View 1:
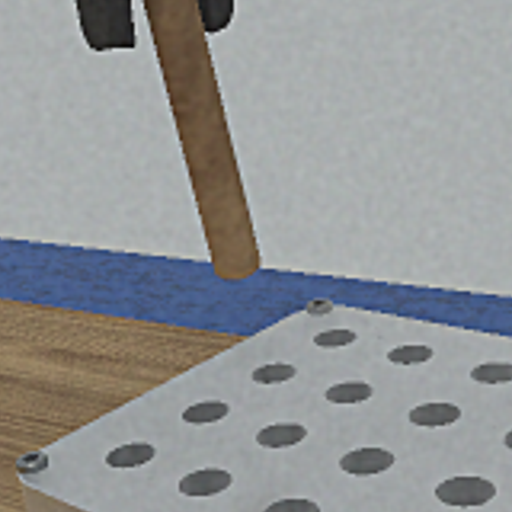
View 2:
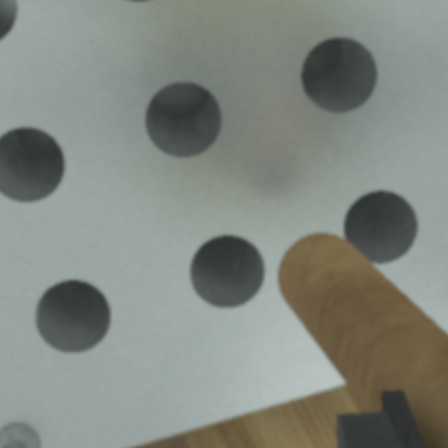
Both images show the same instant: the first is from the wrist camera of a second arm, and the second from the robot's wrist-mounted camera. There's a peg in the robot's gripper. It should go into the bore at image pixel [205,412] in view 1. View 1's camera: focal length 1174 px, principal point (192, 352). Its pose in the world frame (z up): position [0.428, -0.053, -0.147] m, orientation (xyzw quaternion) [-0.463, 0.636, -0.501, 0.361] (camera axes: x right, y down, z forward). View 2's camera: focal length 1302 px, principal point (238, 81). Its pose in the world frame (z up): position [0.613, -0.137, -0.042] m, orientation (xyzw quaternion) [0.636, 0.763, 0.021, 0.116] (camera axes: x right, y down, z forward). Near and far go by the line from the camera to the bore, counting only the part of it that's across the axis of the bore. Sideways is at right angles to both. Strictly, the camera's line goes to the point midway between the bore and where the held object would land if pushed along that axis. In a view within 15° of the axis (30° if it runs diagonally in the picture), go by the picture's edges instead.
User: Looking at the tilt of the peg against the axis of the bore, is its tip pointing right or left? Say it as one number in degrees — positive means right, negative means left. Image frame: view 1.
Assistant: 5

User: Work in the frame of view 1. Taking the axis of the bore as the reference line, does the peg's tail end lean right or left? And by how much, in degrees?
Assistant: 5 degrees left

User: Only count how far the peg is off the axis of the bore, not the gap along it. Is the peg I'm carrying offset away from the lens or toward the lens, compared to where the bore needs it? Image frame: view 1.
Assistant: It's offset away from the lens.

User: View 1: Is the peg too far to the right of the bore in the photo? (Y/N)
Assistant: Y

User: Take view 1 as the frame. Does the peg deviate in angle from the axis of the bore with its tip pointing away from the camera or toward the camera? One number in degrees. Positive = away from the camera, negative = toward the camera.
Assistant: 3

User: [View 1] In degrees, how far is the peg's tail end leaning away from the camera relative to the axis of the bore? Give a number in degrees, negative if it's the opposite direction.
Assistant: -3
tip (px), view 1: (239, 272)
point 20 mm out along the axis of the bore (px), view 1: (191, 330)
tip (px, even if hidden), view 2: (317, 272)
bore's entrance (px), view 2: (380, 227)
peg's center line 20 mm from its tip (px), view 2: (362, 322)
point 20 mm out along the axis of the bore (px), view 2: (407, 263)
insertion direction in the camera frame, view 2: [-0.06, -0.12, 0.99]
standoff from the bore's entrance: 30.0 mm
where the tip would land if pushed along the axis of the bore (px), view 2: (291, 216)
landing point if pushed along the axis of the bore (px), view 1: (258, 396)

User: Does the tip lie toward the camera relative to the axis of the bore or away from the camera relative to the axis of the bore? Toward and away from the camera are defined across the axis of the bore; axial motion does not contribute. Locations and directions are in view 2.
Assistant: toward

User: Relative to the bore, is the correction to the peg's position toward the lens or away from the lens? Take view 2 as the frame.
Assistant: Away from the lens
